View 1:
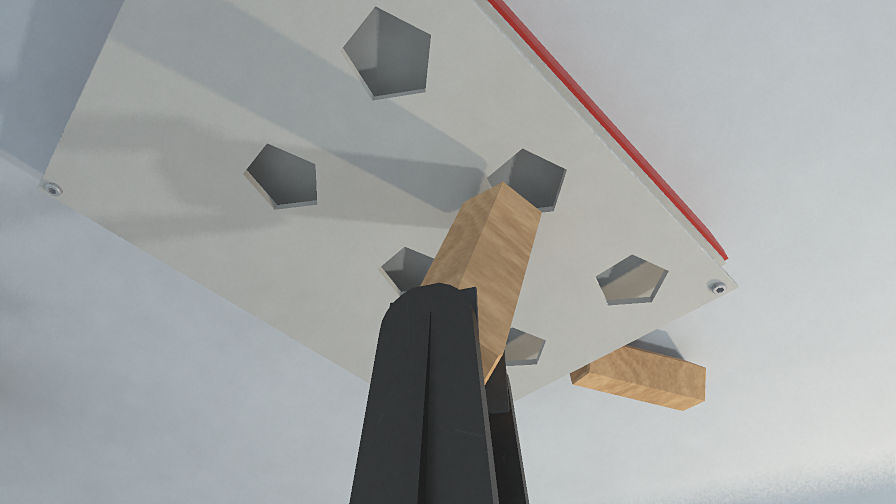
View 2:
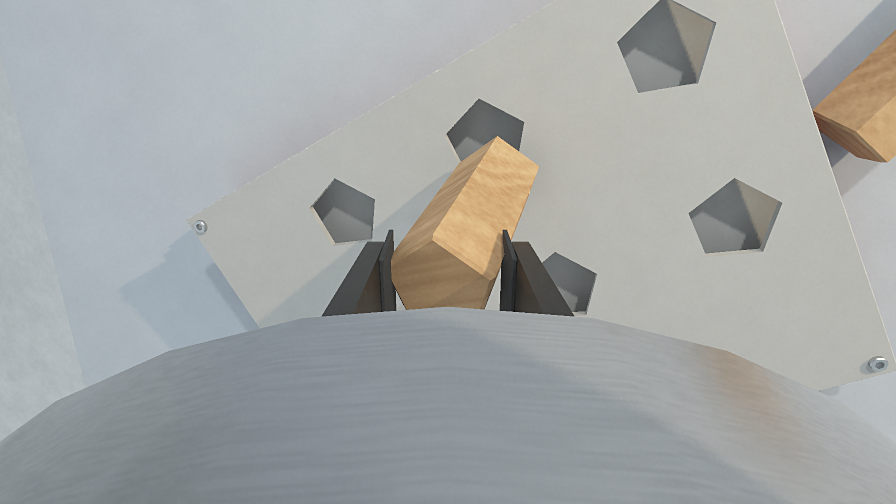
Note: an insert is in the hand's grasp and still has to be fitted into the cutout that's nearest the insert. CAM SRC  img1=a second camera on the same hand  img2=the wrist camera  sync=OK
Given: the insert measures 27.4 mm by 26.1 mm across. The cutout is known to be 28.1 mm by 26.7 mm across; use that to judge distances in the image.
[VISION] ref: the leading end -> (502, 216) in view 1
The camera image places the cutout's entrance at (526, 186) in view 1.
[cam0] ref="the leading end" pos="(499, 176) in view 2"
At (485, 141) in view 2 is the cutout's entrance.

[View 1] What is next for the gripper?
Tilt the insert's tail end 12 degrees right and 4 degrees away from the camera, pivoting on its leading end. Twist it 9 degrees counterclockwise, as seen from its tail end. Move the insert 9 mm right and 8 mm towards the camera. Then guide it straight in.
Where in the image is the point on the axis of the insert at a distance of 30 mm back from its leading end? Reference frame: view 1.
(482, 268)
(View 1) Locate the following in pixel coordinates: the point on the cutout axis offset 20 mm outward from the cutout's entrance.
(529, 219)
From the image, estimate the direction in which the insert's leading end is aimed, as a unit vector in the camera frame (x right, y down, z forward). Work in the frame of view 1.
[0.28, -0.58, 0.76]
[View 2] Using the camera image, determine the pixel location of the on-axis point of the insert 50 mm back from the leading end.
(458, 252)
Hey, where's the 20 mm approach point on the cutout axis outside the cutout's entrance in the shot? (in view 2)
(477, 152)
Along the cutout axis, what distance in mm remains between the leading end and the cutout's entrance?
7 mm
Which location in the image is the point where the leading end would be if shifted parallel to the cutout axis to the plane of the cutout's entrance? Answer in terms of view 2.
(501, 171)
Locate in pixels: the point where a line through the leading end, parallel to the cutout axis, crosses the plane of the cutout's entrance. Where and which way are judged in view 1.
(501, 205)
